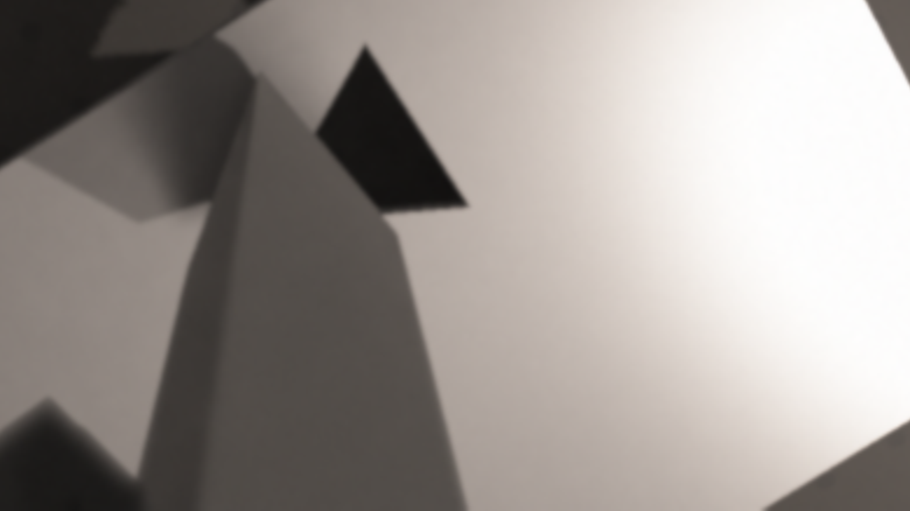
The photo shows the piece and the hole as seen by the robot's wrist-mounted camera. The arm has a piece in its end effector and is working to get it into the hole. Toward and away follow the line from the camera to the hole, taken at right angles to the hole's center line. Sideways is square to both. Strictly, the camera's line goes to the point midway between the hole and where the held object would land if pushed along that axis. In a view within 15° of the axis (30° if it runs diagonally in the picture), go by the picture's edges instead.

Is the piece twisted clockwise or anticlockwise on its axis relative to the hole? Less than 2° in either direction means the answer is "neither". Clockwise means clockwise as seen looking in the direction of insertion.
anticlockwise

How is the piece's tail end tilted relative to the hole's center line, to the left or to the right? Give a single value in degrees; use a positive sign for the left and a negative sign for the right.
4

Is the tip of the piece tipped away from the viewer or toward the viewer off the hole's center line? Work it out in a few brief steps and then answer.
If it were straight, the piece would be seen about 26° from end-on
It's seen about 14° from end-on
Its tail end leans 26 - 14 = 12° toward the viewer, so its tip points away from the viewer
Final answer: away

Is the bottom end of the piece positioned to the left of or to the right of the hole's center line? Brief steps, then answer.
Tip at [281, 191], hole at [366, 159]
Gap along the axis ≈ 4.7 mm
Pushed straight in, it lands at [275, 170]
Its miss has a component of 89.3 px to the left
Scale that way ≈ 10.26 px/mm
Offset = 89.3 / 10.26 = 8.7 mm
Final answer: left
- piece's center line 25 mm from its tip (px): [278, 274]
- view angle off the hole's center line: 26°
